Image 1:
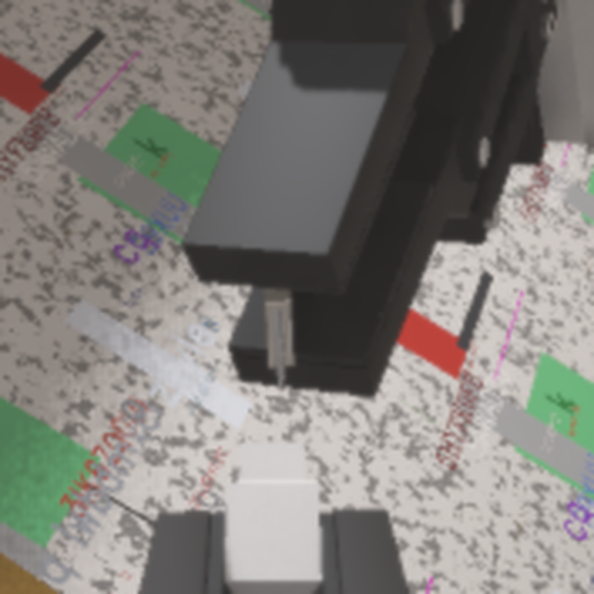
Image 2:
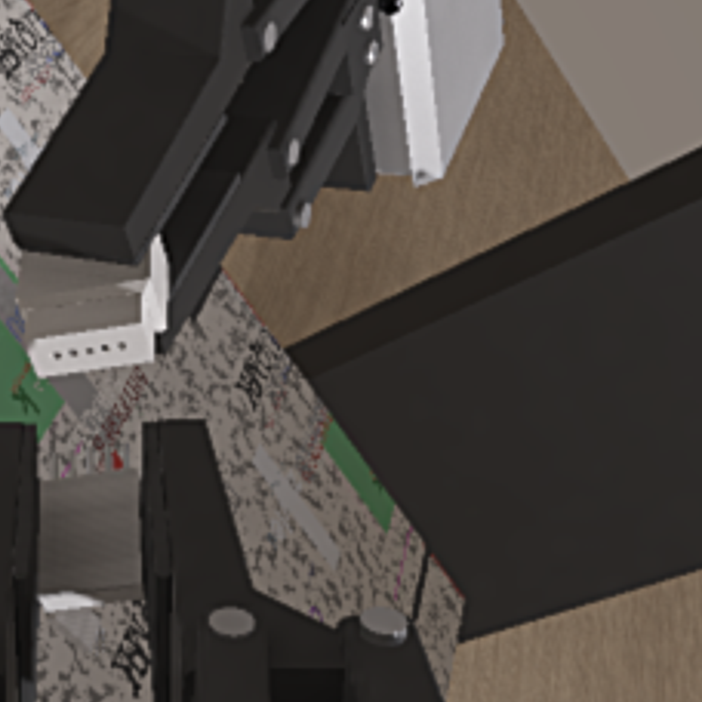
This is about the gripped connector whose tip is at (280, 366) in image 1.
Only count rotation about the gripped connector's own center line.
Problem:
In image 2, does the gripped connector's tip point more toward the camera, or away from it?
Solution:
Away
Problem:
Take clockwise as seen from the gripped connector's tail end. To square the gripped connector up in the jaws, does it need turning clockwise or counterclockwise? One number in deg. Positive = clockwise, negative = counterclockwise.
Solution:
12
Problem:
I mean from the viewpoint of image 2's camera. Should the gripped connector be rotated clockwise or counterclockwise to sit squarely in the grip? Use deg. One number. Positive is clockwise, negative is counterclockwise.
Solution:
12
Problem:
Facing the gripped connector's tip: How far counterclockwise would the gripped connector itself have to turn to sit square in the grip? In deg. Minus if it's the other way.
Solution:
12
